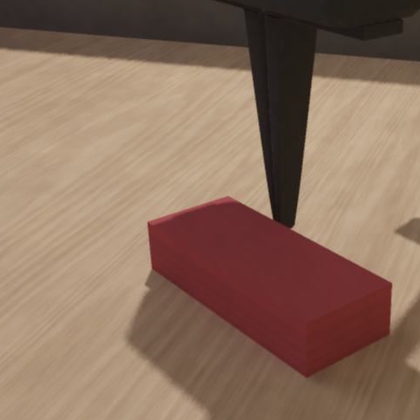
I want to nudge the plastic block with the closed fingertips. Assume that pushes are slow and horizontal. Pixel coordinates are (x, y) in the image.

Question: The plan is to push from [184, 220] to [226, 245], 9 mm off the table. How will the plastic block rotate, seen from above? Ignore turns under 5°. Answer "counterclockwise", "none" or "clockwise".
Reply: none
